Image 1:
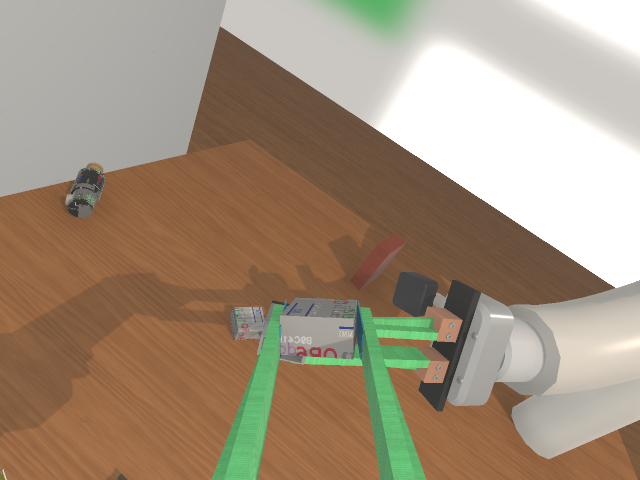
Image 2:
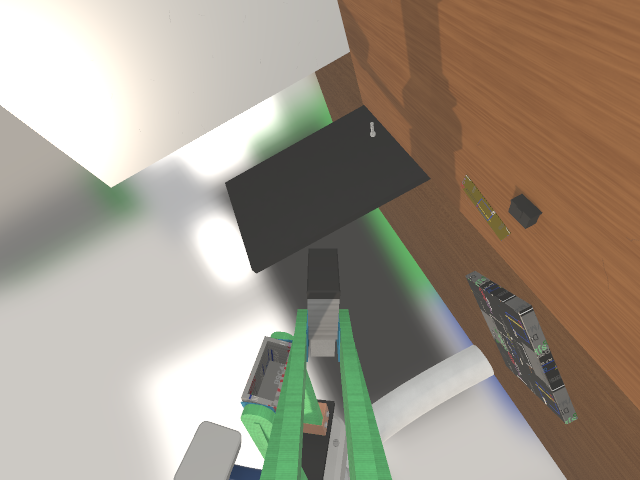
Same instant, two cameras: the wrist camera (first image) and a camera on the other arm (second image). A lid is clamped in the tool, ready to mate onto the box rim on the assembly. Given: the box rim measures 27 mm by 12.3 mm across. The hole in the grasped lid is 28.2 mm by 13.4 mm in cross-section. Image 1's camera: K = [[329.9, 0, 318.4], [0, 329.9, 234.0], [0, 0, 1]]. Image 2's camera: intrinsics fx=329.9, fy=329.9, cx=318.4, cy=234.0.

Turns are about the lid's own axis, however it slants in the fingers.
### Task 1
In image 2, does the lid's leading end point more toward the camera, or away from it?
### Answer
toward
